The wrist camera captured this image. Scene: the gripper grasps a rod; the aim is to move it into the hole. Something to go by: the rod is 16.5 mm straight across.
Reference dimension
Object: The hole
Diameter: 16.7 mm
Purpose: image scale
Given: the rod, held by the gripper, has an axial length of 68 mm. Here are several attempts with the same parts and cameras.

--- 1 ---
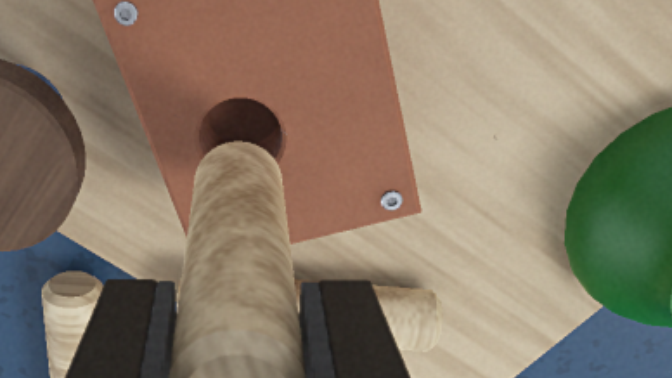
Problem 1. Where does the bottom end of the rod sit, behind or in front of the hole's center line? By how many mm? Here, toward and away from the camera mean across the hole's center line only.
Behind, 2.9 mm
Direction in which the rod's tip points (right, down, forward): [0.03, -0.51, 0.86]

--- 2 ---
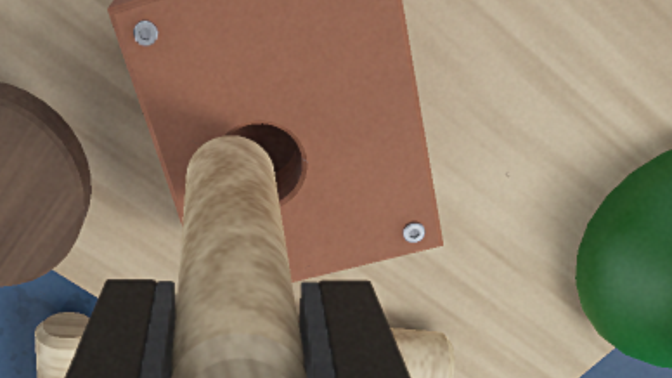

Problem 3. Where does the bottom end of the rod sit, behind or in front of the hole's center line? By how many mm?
0.0 mm
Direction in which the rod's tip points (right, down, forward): [0.00, -0.53, 0.85]

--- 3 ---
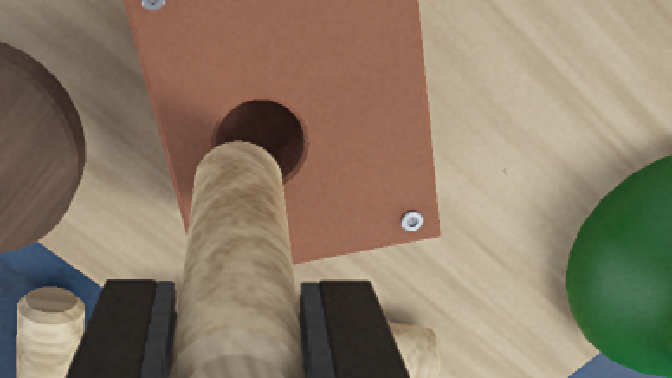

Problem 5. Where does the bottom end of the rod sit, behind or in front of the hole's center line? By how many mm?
Behind, 6.0 mm
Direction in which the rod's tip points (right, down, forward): [0.03, -0.51, 0.86]

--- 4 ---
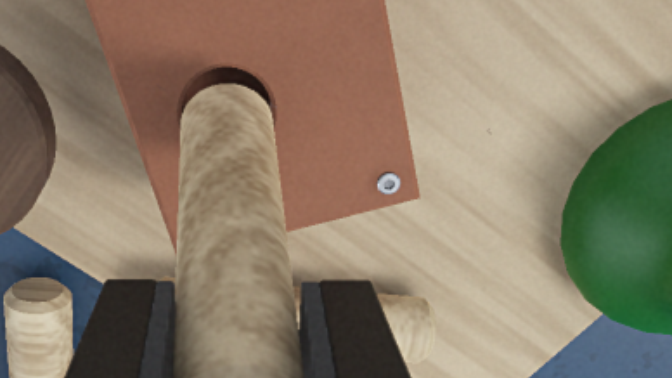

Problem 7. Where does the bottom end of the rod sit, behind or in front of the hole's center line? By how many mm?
0.0 mm
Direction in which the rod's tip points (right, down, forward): [-0.01, -0.70, 0.72]

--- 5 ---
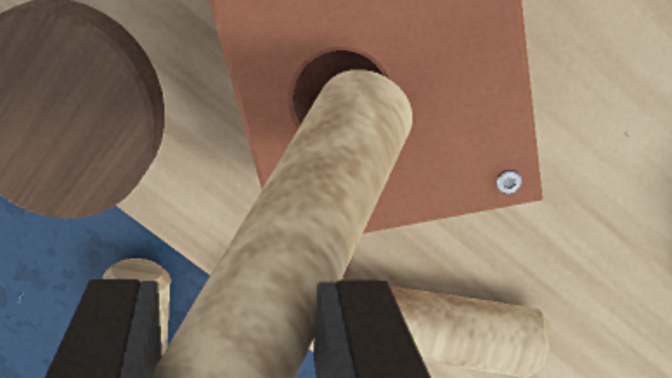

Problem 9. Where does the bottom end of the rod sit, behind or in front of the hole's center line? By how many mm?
In front, 0.4 mm
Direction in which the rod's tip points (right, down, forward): [0.41, -0.71, 0.58]

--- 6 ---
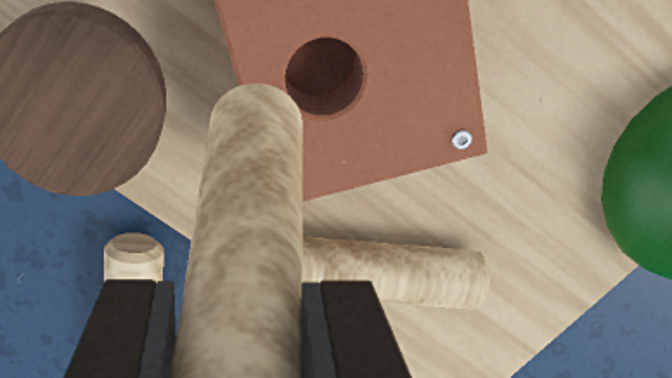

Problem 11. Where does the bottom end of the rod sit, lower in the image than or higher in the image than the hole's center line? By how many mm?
Higher, 0.7 mm
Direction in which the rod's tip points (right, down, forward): [0.08, -0.70, 0.71]

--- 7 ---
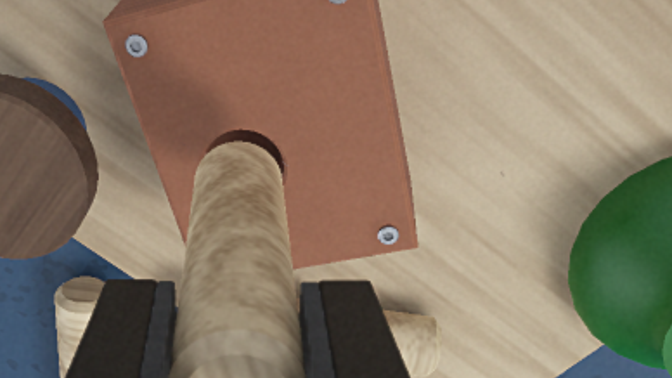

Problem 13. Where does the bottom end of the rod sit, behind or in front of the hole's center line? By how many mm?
In front, 4.5 mm
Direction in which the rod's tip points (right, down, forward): [0.03, -0.51, 0.86]
